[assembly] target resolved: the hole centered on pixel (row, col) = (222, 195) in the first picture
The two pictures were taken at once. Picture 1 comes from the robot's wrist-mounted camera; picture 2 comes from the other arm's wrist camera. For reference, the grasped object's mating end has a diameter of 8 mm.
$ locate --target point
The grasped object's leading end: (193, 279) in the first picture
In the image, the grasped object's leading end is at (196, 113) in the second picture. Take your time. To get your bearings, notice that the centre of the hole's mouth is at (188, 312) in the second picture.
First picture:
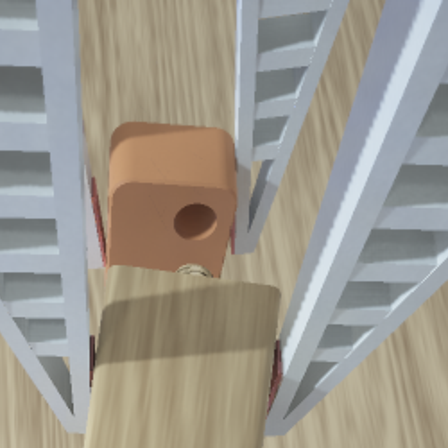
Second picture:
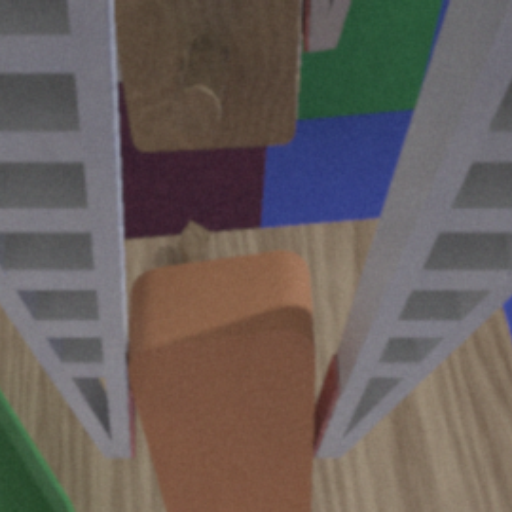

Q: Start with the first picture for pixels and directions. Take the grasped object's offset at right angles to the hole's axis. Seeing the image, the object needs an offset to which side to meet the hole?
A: The right
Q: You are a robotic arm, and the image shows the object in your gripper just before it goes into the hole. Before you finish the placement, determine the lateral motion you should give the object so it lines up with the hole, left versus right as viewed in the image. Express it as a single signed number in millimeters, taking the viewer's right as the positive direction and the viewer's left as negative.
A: +1 mm
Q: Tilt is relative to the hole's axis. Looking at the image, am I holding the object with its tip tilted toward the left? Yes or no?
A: No
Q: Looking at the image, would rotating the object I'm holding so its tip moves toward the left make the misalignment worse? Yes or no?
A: No
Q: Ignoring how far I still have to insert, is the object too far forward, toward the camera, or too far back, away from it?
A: It's too far forward.
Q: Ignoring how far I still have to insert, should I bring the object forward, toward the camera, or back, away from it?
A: I should bring it back.
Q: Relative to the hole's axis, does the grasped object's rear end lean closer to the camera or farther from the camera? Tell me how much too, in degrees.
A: Closer, 2 degrees
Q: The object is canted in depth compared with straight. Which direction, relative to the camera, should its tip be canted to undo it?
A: Toward the camera
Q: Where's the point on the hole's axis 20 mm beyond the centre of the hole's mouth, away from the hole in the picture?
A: (197, 297)
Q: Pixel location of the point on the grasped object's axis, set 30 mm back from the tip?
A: (176, 413)
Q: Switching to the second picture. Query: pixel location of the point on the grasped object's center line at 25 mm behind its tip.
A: (214, 14)
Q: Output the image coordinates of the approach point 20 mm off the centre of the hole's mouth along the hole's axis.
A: (188, 224)
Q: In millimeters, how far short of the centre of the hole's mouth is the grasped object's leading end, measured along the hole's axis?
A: 28 mm
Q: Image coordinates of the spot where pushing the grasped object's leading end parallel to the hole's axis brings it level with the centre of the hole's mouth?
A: (197, 238)
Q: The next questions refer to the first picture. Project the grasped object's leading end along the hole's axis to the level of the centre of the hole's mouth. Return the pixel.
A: (190, 168)
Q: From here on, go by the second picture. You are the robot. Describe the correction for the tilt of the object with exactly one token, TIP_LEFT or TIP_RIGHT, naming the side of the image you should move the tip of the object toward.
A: TIP_RIGHT
